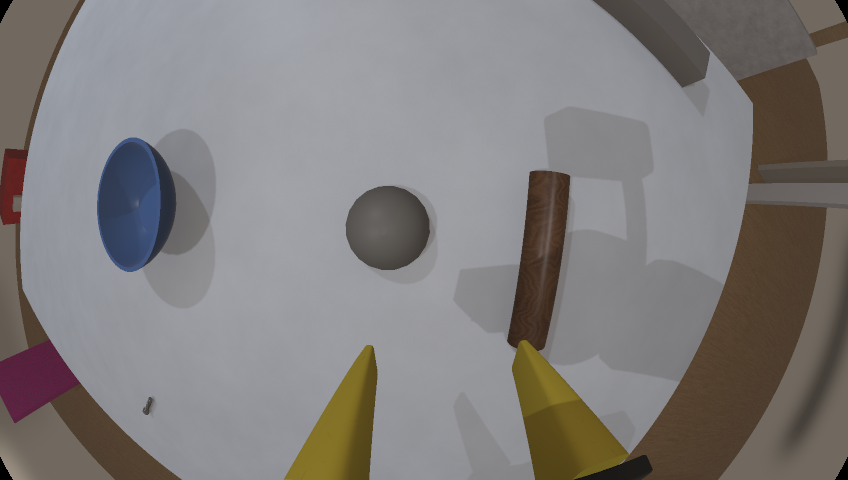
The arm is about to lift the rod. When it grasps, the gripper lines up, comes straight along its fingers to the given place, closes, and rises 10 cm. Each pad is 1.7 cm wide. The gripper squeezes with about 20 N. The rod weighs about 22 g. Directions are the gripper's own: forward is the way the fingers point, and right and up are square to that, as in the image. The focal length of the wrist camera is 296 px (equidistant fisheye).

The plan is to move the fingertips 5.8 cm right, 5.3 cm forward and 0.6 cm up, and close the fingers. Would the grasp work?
Yes
